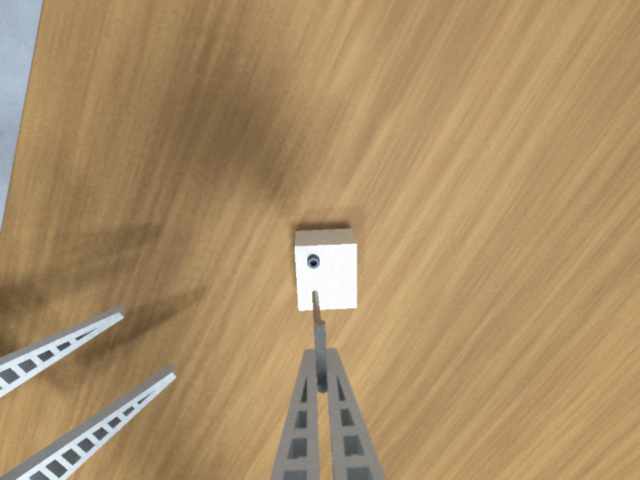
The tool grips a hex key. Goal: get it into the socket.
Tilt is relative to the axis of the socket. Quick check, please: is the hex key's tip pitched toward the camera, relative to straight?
No

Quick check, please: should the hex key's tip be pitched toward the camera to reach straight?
Yes

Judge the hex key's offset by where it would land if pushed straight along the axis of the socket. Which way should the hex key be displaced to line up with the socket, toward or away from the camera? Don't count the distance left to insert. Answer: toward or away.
toward

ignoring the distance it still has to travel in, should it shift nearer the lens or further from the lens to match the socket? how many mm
nearer the lens, 1.1 mm

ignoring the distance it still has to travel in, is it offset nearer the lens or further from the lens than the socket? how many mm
further from the lens, 1.1 mm
